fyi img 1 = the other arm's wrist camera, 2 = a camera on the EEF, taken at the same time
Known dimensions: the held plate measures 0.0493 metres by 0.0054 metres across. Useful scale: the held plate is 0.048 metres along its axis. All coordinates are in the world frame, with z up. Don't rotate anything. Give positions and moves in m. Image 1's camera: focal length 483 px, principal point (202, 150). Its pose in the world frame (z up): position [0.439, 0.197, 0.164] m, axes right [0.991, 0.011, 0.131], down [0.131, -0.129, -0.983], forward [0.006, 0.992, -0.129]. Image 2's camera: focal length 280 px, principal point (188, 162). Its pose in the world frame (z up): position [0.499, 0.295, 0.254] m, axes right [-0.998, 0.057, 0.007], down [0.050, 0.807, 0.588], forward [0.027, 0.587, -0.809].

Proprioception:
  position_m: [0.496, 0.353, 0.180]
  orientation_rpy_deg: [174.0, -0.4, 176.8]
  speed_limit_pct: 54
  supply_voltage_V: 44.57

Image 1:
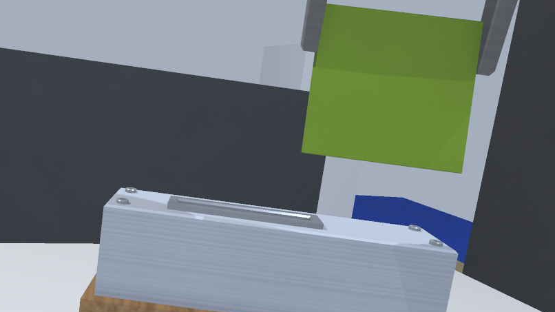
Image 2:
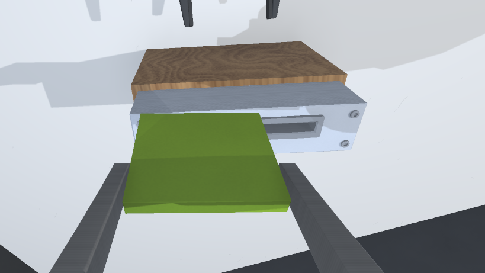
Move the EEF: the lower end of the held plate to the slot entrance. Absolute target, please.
[0.458, 0.375, 0.154]

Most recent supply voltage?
44.57 V
